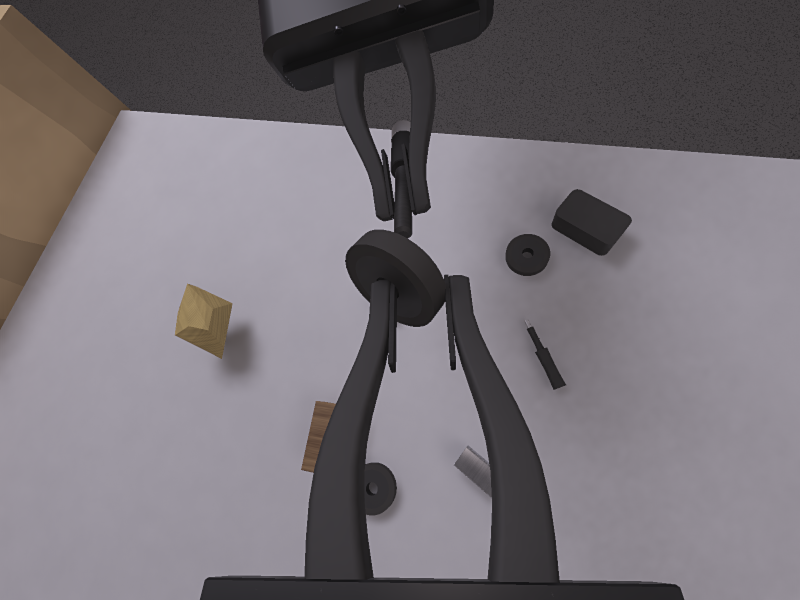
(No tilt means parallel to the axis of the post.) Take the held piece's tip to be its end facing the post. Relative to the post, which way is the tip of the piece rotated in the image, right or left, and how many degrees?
Right, 34 degrees
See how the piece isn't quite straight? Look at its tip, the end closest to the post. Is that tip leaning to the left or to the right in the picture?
Right
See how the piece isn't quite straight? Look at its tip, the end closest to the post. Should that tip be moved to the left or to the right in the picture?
Left
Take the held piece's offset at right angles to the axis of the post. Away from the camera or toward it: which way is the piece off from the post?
toward
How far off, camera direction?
13.8 mm too close to the camera.
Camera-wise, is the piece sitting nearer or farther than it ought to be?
nearer
